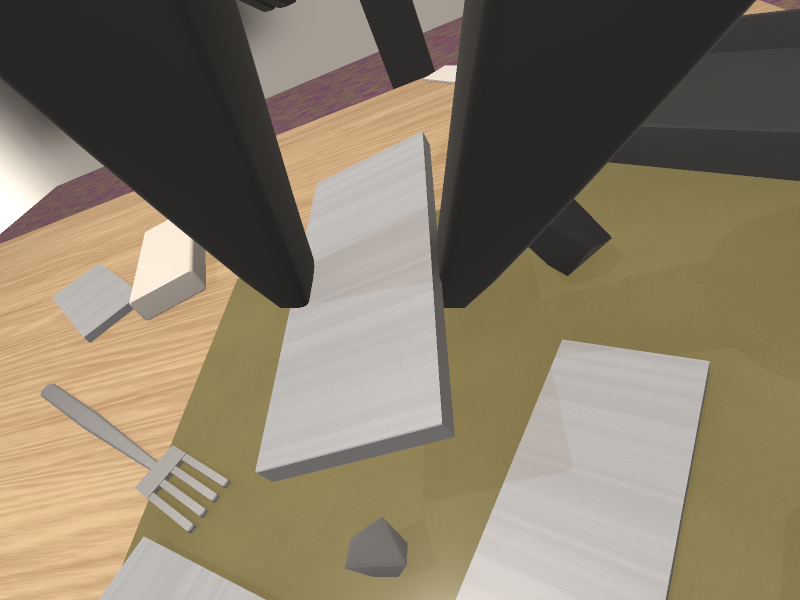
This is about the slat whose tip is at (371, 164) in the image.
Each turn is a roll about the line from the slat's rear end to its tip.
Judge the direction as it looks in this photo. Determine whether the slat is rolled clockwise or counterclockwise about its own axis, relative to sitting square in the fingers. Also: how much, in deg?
Counterclockwise, 28°
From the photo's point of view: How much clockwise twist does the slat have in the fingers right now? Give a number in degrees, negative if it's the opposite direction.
-28
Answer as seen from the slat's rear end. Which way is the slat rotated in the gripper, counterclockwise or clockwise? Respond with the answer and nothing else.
Counterclockwise
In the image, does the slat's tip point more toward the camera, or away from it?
Away
